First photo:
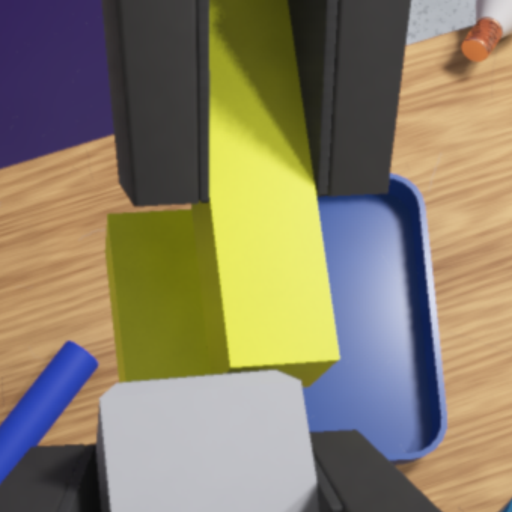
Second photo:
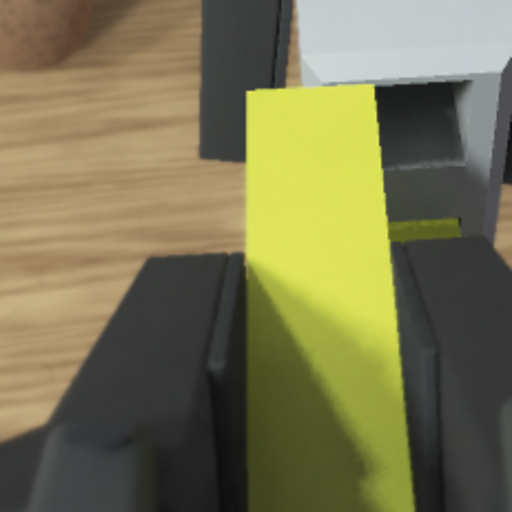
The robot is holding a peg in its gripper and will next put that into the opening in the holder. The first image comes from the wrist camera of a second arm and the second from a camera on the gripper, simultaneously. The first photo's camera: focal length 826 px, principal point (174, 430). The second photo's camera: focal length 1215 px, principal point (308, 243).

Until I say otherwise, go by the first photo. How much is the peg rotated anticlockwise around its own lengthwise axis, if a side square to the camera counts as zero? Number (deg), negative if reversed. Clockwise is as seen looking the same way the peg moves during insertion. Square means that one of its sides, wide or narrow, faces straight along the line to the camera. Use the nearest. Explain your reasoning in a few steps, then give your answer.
Across its tip, its midline runs from (221, 381) to (323, 374)
Square to the camera, that would run from (220, 384) to (325, 370)
So it's rolled about 15° anticlockwise
So: 15

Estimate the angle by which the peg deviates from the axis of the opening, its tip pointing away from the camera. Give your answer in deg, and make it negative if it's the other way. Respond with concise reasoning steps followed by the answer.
Tip at (272, 377)
50 mm back along its center line: (232, 68)
If it were straight, that would be at (227, 75)
The difference has a component of 5.6 px nearer to the camera
At about 4.0 px/mm, that's 5.6 / 4.0 = 1.4 mm
Its rear end leans asin(1.4 / 50) = 2° that way, so its tip points further from the camera
So: 2

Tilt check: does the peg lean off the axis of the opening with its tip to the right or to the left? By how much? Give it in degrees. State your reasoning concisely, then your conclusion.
Tip at (272, 377)
50 mm back along its center line: (232, 68)
If it were straight, that would be at (227, 75)
The difference has a component of 6.0 px to the right
At about 6.41 px/mm, that's 6.0 / 6.41 = 0.9 mm
Its rear end leans asin(0.9 / 50) = 1° that way, so its tip points to the left
So: 1° left

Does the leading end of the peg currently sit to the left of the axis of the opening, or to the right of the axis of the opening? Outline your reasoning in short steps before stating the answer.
Tip at (272, 377), opening at (191, 394)
Gap along the axis ≈ 1.0 mm
Pushed straight in, it lands at (273, 384)
Its miss has a component of 83.1 px to the right
Scale that way ≈ 6.94 px/mm
Offset = 83.1 / 6.94 = 12.0 mm
So: right
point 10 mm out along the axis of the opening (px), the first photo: (183, 329)
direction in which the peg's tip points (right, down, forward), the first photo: [0.10, 0.98, -0.19]
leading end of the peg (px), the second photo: (313, 131)
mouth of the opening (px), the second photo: (406, 128)
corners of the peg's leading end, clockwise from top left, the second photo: (247, 90), (373, 83), (373, 169), (257, 175)
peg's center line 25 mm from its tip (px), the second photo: (320, 291)
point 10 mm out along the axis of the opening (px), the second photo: (414, 188)
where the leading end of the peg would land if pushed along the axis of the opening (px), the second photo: (312, 125)
